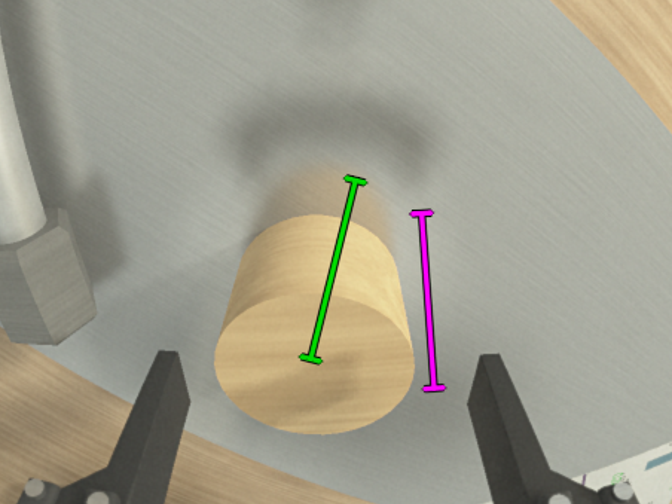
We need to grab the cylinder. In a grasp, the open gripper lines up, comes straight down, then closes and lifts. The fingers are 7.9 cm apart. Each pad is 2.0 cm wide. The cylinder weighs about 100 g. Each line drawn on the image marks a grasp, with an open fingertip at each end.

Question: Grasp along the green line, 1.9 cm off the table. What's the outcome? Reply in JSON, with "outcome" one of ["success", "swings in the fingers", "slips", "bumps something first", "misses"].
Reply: {"outcome": "bumps something first"}
